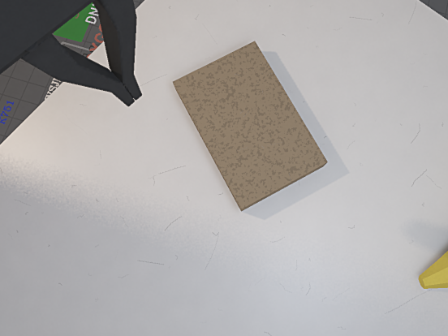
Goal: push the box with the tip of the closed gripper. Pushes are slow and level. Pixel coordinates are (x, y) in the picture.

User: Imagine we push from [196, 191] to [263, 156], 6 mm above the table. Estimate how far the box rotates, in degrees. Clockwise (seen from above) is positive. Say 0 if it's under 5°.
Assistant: -27

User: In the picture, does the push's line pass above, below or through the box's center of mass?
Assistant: Below it

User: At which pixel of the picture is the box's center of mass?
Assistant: [248, 124]

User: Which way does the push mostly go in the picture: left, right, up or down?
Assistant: right
